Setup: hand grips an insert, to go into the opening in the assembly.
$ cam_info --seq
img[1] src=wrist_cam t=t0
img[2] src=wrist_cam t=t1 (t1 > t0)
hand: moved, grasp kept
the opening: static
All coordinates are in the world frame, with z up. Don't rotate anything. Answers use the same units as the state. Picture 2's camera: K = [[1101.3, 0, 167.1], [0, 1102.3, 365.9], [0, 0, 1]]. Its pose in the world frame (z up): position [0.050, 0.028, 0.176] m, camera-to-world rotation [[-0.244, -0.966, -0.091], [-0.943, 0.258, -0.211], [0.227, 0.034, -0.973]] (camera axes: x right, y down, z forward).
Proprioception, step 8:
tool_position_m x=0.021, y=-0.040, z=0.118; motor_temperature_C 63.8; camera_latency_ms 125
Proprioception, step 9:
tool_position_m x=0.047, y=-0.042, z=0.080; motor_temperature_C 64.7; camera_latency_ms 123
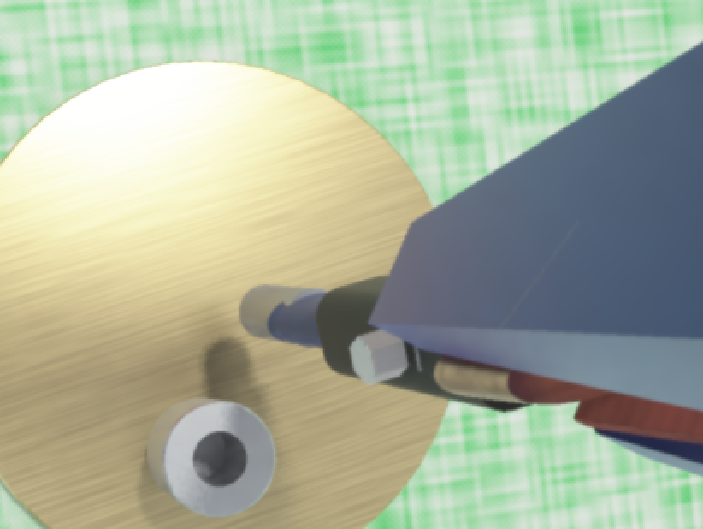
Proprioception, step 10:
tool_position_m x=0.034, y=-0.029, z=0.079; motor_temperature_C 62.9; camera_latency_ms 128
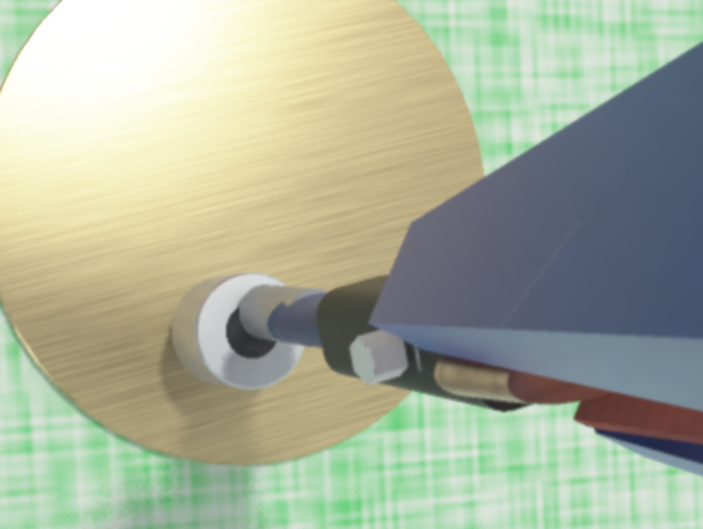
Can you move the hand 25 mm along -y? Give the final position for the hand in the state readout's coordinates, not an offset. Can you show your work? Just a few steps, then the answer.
Now at x=0.034, y=-0.029, z=0.079
Move by x=0.000, y=-0.025, z=0.000
x: 0.034 + 0.000 = 0.034
y: -0.029 - 0.025 = -0.054
z: 0.079 + 0.000 = 0.079
Answer: x=0.034, y=-0.054, z=0.079
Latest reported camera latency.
128 ms
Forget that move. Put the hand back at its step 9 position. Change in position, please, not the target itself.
x=0.013, y=-0.013, z=0.001
